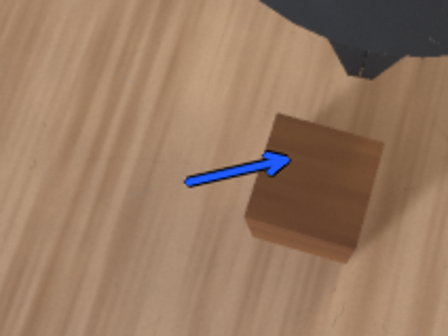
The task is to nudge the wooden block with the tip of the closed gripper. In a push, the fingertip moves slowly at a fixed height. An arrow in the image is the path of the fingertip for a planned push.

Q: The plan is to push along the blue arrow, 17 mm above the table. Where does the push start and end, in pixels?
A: From [189, 182] to [285, 159]

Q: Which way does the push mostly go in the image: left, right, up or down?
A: right

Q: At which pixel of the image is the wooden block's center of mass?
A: [313, 193]

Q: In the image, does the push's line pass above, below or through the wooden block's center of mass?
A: Above it

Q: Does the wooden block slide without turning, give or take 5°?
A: No
